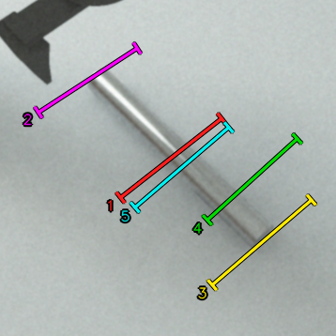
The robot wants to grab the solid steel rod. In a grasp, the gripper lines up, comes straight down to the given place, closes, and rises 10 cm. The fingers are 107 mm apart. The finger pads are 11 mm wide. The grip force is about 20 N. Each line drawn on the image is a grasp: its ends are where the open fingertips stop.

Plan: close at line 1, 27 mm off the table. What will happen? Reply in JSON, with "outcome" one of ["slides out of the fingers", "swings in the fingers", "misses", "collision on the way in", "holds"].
{"outcome": "misses"}
